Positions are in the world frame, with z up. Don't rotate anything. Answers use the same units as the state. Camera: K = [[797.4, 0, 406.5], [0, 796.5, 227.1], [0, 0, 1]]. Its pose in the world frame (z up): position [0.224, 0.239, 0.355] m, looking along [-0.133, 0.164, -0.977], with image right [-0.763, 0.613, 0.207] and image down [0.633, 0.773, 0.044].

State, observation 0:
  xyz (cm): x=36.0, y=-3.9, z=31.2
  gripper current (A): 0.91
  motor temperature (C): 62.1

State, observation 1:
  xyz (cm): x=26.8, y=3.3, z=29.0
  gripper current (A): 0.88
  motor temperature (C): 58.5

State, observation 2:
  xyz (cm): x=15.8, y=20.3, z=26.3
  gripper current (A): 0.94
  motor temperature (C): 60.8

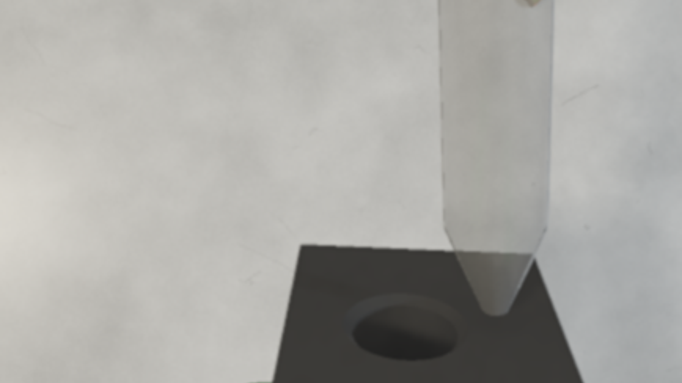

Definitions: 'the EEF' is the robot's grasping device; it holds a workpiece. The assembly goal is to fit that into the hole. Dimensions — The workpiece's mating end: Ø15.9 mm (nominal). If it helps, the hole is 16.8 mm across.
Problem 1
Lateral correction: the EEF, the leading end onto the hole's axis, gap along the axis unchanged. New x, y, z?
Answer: x=16.9, y=19.4, z=26.1
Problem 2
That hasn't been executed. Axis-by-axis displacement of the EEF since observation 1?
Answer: x=-11.0, y=17.0, z=-2.7
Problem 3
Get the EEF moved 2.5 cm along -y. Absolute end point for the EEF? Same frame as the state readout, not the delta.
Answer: x=15.8, y=17.8, z=26.3
